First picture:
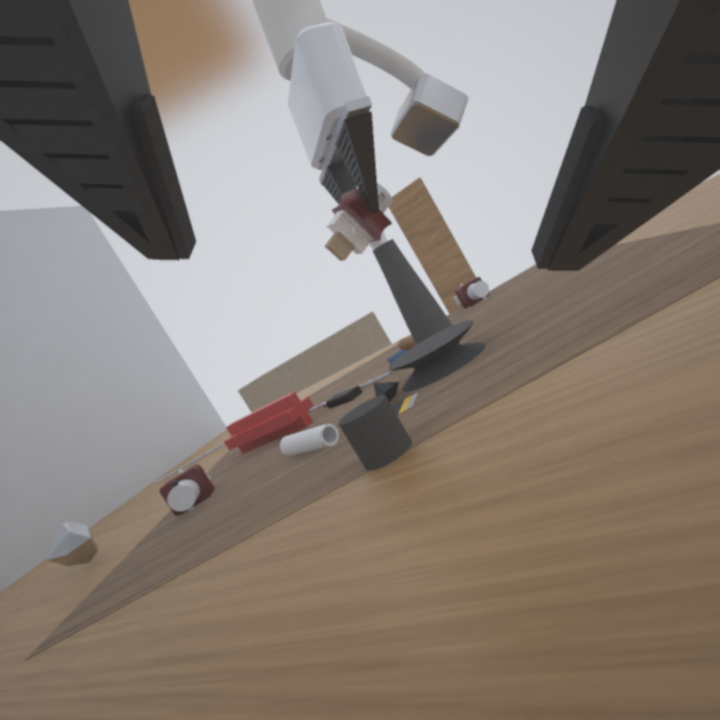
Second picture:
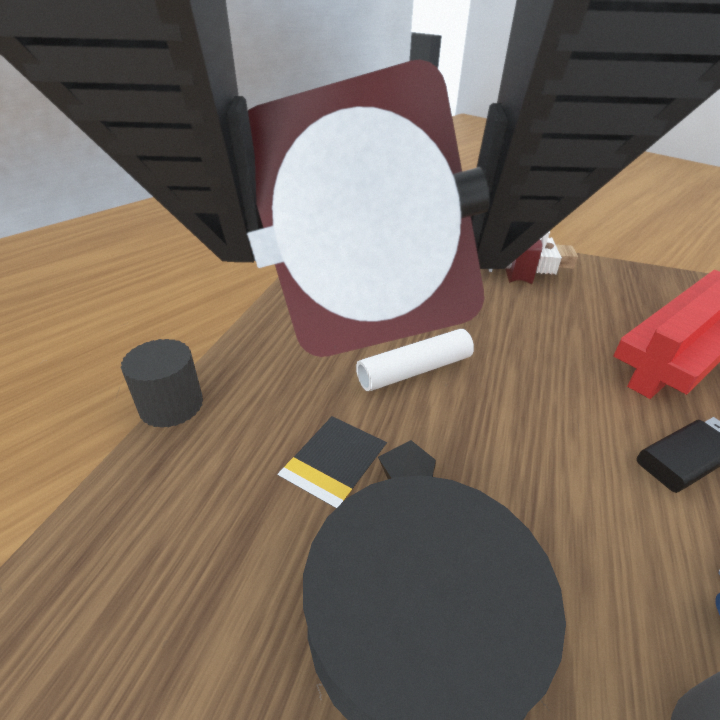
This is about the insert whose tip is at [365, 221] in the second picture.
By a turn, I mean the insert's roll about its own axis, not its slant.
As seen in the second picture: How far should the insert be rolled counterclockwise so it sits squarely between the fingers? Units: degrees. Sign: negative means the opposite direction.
-16
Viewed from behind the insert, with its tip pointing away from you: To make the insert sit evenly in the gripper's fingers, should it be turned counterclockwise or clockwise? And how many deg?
clockwise, 16°
